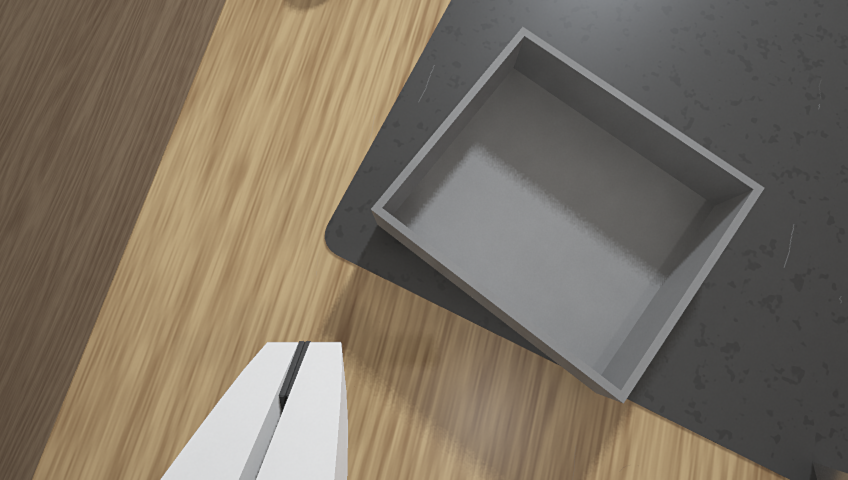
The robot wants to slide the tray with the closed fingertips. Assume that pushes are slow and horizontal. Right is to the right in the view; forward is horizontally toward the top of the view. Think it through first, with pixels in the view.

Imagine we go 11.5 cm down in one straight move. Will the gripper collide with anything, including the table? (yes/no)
Path of the gripper's tip: (309, 364) to (367, 346)
Height above the table: 13.3 cm to 1.8 cm
Nothing is in the way.
Answer: no
